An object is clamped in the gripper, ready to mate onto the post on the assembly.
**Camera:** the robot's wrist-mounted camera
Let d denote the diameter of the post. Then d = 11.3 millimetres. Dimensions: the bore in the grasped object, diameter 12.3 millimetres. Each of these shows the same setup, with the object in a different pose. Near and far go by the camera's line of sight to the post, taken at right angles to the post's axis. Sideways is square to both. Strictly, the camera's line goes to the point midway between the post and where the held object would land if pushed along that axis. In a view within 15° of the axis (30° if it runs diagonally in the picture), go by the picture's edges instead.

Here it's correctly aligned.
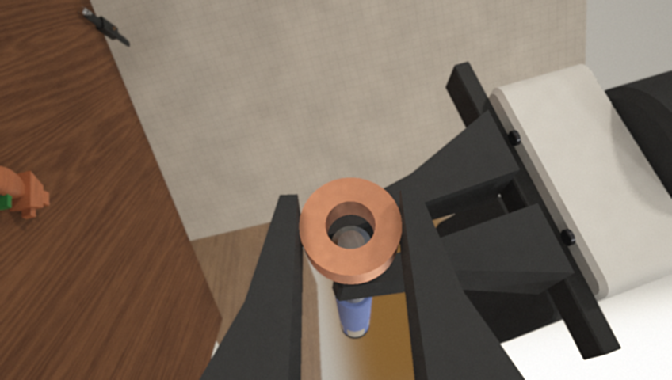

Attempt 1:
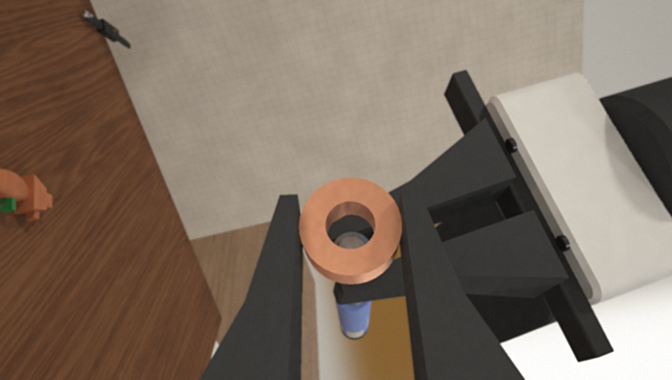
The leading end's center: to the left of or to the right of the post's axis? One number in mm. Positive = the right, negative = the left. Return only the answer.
-0.2

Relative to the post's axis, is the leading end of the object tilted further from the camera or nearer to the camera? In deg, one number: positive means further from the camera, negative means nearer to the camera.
-0.2

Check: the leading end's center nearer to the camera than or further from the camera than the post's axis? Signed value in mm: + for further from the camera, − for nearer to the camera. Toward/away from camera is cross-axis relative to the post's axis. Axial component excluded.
+0.4

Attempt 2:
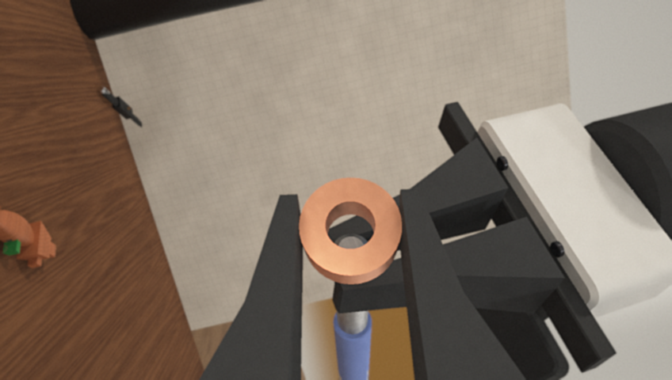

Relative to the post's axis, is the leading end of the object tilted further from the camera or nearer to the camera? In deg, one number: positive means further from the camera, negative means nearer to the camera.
+11.4

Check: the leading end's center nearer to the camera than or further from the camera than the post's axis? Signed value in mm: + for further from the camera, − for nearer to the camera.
-3.9

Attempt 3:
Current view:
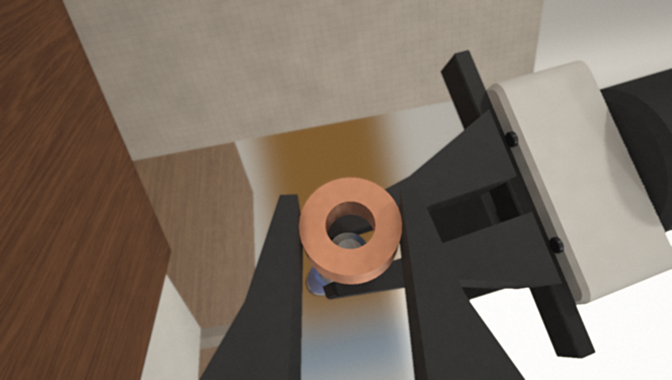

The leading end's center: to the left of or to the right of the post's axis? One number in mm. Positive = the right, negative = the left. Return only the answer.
0.0

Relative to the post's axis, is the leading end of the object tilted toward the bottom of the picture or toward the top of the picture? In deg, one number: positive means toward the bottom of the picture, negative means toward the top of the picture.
+9.5

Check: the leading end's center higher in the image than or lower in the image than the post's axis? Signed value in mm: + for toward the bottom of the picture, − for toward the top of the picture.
-3.8

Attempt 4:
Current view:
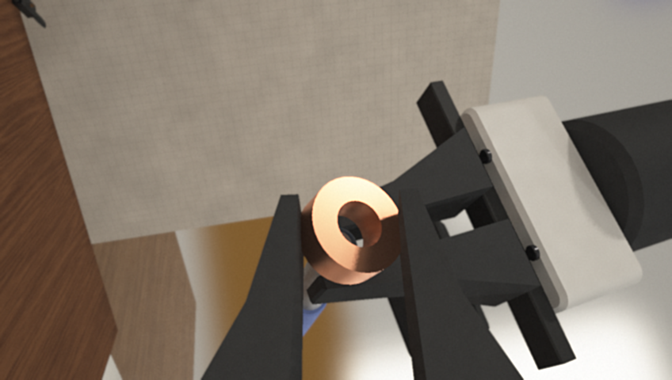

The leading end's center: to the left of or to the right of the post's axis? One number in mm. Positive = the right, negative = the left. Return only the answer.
-0.1

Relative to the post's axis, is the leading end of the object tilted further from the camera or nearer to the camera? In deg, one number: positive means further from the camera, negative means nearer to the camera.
-9.7

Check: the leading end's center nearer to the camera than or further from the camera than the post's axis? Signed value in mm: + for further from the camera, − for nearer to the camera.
0.0

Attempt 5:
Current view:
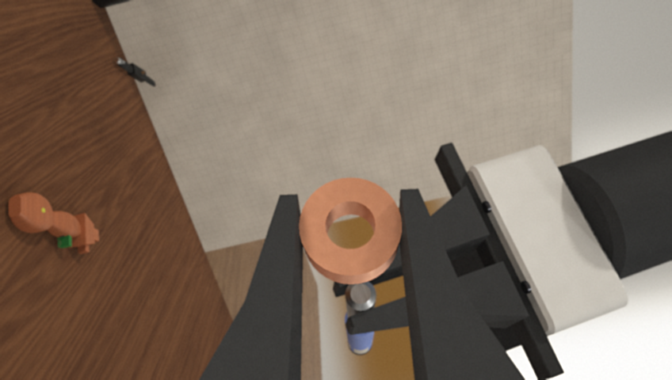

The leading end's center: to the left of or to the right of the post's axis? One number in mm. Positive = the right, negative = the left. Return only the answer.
-2.6

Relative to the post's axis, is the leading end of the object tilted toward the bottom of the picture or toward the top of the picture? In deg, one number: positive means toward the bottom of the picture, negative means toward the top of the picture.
0.0

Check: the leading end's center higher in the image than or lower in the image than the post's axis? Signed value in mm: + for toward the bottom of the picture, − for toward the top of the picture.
-2.9

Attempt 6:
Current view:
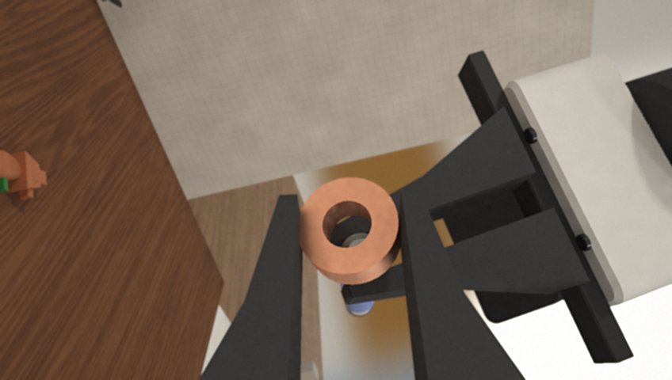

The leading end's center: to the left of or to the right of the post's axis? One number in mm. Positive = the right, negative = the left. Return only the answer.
-2.0

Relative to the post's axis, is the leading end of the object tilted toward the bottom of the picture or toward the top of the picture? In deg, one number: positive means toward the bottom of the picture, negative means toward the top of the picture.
+8.1

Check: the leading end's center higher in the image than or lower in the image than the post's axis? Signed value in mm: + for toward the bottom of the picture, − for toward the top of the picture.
-3.5

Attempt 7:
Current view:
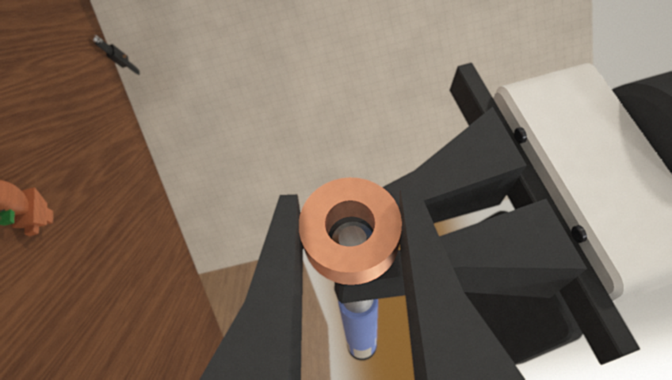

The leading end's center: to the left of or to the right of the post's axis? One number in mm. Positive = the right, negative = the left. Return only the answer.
-0.3

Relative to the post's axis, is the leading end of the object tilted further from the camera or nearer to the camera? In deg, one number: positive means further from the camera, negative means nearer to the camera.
-0.5

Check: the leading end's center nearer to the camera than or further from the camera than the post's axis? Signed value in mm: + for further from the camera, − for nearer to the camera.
-0.2
